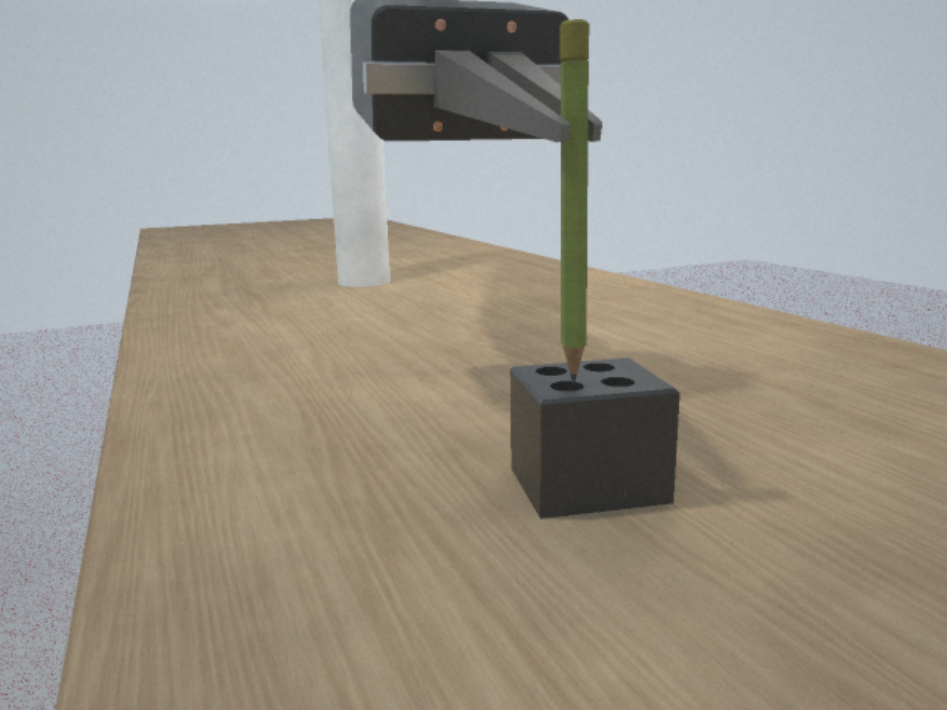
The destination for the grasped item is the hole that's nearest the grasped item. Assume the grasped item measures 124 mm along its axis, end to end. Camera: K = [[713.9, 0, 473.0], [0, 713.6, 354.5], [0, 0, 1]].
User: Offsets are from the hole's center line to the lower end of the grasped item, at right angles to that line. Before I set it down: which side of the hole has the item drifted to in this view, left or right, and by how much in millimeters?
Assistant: Right, 2.5 millimeters
